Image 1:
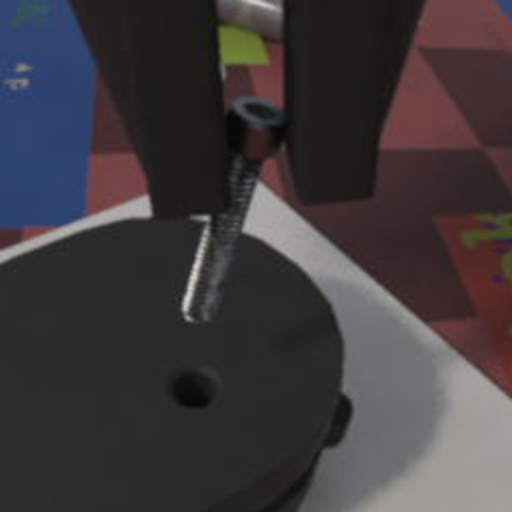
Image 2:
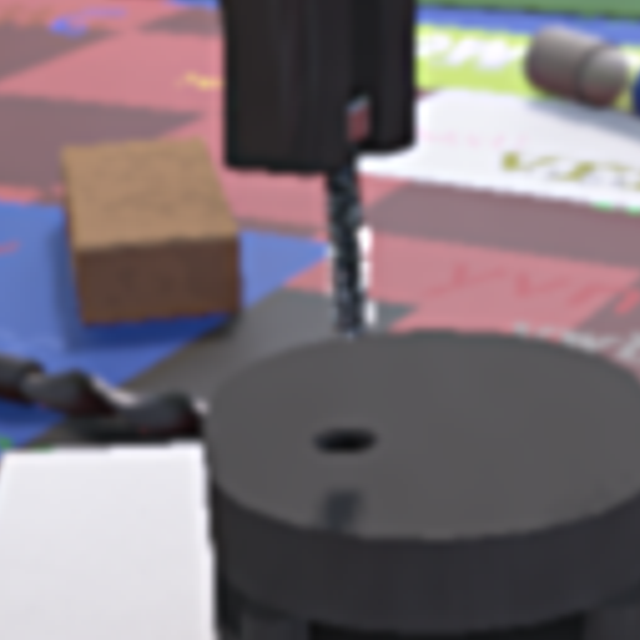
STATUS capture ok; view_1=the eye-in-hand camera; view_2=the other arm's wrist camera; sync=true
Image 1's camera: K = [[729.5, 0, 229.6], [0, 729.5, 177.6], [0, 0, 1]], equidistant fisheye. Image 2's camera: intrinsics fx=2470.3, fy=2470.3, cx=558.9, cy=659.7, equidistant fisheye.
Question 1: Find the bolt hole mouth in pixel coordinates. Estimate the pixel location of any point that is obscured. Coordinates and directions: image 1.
[195, 386]
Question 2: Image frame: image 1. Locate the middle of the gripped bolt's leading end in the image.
[197, 313]
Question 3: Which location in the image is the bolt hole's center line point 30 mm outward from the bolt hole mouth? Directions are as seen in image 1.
[208, 126]
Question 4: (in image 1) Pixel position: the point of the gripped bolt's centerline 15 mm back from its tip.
[240, 173]
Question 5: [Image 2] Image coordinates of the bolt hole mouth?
[345, 440]
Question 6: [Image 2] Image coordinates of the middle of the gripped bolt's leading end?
[352, 329]
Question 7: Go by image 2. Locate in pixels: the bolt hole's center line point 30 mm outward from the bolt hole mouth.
[335, 79]
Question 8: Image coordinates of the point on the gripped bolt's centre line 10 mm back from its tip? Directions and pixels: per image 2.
[344, 218]
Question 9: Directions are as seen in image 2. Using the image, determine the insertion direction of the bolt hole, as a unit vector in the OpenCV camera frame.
[-0.01, 0.89, 0.46]
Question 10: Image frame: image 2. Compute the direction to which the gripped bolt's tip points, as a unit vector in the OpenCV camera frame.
[0.01, 0.77, 0.63]
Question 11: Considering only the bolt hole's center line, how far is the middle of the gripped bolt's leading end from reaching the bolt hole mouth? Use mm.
10 mm
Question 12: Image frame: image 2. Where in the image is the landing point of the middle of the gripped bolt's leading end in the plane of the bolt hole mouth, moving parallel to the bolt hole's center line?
[355, 442]
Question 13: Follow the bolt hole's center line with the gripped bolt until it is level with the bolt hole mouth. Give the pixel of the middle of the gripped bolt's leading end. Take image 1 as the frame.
[194, 379]
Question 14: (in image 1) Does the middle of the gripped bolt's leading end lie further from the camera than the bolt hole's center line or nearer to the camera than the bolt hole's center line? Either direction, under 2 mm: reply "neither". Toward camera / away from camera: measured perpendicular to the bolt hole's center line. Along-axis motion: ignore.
neither
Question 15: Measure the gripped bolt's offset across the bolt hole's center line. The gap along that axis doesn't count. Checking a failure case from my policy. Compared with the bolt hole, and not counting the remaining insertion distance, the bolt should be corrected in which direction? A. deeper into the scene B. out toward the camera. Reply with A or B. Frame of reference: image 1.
B
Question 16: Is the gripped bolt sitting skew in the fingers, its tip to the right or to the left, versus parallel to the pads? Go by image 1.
Left
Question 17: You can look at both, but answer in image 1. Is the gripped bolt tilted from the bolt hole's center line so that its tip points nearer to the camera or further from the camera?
Nearer
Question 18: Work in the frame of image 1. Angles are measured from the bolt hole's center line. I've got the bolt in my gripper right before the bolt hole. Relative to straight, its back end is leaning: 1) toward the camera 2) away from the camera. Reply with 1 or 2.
2
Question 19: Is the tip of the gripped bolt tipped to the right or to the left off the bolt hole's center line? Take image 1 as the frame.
Left
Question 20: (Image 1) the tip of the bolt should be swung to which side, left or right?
right
